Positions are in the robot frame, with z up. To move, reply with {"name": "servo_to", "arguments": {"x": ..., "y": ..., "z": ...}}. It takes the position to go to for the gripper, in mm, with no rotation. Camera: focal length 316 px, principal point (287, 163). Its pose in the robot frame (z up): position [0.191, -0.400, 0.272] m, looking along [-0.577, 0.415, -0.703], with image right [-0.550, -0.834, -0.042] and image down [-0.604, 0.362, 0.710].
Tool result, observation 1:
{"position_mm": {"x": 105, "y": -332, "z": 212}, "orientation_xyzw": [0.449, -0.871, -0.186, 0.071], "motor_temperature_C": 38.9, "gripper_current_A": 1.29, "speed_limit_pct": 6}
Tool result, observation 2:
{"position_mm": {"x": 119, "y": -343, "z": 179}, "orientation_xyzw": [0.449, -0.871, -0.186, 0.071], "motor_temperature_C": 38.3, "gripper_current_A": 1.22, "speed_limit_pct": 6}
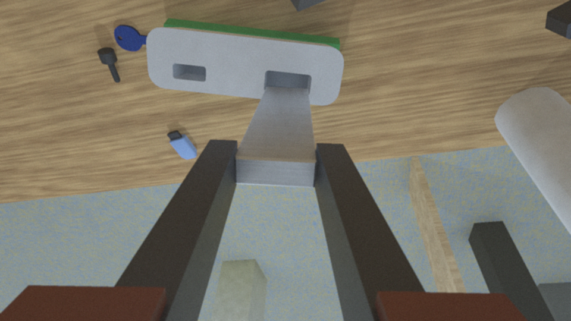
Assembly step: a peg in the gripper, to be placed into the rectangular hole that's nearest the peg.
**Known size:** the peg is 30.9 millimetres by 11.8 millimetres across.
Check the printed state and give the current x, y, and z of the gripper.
{"x": 119, "y": -343, "z": 179}
